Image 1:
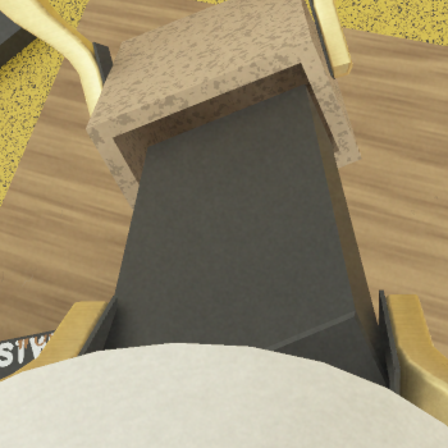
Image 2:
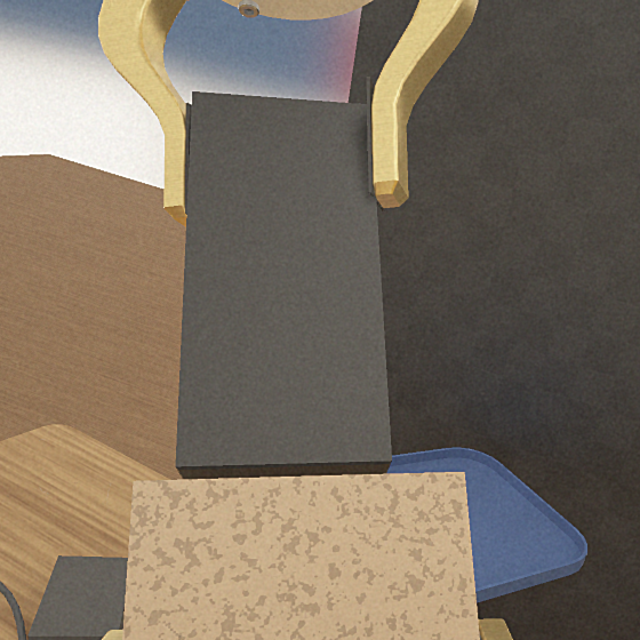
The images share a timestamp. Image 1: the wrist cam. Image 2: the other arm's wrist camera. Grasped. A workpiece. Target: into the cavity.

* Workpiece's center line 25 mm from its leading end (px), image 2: (286, 351)
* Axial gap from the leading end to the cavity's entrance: 3.8 mm
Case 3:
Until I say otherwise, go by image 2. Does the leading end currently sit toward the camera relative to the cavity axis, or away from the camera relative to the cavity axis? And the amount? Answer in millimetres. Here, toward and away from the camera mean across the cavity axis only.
0.5 mm toward
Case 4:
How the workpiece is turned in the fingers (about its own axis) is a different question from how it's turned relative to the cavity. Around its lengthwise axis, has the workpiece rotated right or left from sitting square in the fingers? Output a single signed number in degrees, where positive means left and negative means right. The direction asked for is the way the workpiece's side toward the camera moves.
-22
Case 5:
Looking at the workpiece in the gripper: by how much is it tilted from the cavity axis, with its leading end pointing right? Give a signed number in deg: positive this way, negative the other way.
0
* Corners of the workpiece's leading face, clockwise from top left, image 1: (150, 147), (303, 85), (328, 142), (181, 202)
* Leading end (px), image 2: (287, 478)
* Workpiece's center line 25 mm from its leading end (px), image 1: (242, 202)
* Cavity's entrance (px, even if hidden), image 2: (305, 499)
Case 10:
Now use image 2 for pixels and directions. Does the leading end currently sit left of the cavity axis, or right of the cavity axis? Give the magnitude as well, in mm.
3.1 mm left
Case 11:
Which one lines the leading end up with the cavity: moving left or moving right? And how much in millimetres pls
3.1 mm right
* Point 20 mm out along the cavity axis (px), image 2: (304, 395)
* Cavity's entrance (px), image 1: (229, 144)
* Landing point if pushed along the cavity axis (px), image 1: (241, 137)
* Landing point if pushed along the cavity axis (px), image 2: (287, 499)
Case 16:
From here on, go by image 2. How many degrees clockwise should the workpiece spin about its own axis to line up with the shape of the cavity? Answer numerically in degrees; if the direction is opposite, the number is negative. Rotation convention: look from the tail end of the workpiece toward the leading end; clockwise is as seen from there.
0
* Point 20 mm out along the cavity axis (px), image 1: (228, 188)
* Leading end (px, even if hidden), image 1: (241, 144)
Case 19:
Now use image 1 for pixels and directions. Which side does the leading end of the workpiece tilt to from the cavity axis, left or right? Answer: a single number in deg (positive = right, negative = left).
0
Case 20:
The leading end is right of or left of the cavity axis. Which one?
Right
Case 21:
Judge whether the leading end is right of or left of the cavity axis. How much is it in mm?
2.6 mm right
